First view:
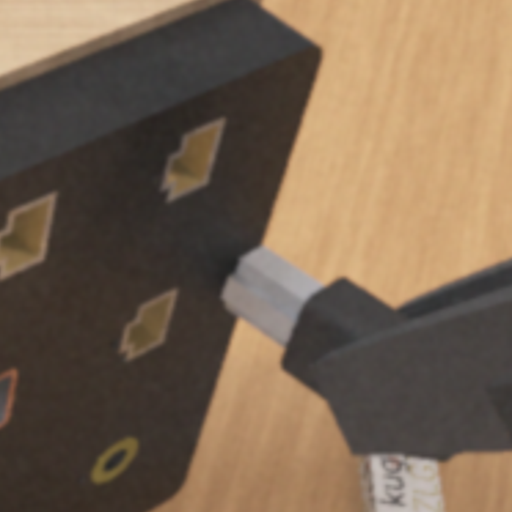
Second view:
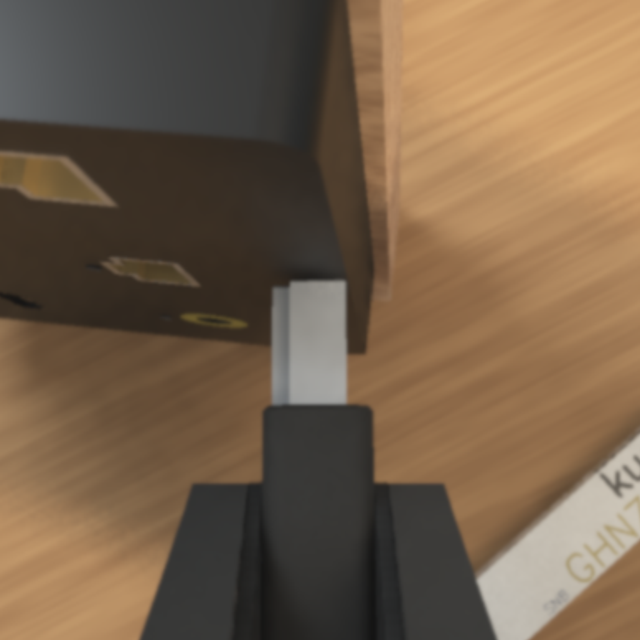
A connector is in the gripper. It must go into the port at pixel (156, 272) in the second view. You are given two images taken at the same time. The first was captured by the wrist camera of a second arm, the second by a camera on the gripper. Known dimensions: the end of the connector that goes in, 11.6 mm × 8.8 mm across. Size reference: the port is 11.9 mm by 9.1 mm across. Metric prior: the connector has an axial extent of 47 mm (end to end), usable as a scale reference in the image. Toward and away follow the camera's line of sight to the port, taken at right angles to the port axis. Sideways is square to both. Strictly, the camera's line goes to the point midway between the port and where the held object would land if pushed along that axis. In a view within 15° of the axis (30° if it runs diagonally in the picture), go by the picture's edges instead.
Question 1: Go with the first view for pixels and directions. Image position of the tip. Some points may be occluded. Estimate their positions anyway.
[242, 275]
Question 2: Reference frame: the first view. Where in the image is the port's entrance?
[151, 324]
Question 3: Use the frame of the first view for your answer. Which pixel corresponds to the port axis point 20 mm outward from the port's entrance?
[231, 397]
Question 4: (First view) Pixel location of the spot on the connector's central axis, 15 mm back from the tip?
[310, 321]
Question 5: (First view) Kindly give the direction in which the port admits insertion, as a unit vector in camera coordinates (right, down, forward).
[-0.56, -0.60, 0.58]
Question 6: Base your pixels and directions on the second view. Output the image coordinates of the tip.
[317, 289]
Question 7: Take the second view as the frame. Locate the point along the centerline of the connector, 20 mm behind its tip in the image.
[318, 451]
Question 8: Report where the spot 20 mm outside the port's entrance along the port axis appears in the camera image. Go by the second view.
[133, 427]
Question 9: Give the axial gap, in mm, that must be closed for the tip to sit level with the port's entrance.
1 mm
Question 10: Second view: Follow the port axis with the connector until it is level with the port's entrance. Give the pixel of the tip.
[318, 284]
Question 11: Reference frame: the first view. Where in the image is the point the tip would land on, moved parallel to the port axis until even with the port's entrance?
[240, 273]
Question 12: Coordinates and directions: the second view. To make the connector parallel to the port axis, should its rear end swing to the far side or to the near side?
Far side
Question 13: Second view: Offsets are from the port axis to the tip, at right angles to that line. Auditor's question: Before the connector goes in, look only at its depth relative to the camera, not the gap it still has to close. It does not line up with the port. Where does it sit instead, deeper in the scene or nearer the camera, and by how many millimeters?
Nearer the camera, 6 mm
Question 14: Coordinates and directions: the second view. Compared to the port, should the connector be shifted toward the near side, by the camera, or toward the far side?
Toward the far side, 6 mm.
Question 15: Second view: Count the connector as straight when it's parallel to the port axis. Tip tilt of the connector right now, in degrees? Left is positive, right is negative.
+7°
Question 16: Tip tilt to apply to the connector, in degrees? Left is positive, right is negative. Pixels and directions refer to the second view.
-7°
